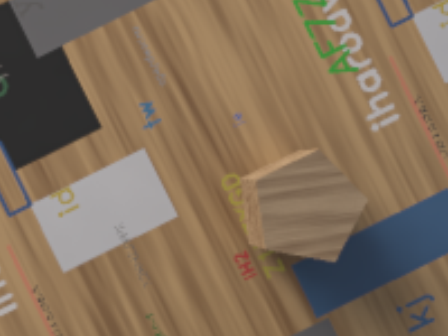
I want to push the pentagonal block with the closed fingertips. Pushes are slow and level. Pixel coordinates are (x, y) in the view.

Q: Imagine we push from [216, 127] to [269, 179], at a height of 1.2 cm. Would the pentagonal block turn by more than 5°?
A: No
